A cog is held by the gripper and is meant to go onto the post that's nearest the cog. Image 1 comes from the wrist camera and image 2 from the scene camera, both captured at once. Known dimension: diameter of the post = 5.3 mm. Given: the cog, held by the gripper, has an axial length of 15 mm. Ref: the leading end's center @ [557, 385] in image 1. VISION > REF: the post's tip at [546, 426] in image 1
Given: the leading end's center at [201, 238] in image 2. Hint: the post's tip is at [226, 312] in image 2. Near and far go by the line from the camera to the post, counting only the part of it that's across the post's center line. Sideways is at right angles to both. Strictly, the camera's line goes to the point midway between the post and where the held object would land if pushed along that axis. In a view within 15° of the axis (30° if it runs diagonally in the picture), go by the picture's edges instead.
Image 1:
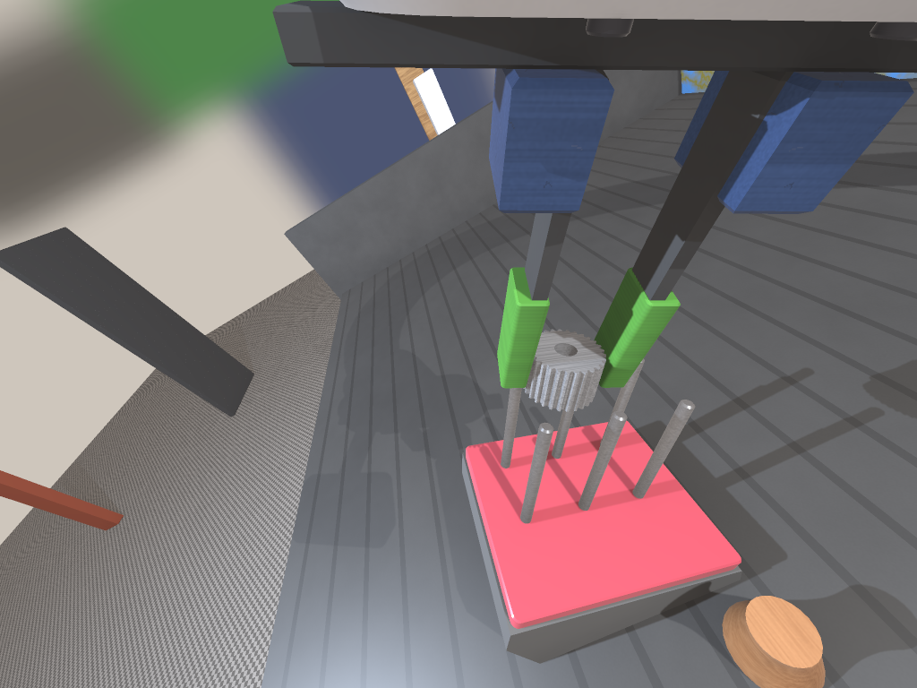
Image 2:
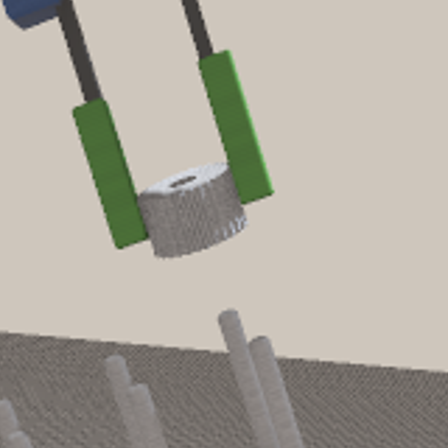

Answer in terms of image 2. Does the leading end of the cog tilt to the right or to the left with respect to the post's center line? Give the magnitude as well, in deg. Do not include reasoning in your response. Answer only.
0°
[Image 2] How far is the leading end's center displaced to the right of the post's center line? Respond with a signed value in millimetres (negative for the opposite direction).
0
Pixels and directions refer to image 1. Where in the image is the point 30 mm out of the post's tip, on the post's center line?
[561, 362]
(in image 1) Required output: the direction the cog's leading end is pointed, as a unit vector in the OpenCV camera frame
[0.00, 0.82, 0.57]
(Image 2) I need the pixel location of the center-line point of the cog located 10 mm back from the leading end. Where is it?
[188, 201]
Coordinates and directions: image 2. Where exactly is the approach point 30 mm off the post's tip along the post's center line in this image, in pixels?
[190, 200]
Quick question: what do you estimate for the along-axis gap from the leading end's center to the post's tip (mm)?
20
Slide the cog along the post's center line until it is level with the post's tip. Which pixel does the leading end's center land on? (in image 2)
[224, 312]
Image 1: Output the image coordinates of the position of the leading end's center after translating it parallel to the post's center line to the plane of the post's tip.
[547, 426]
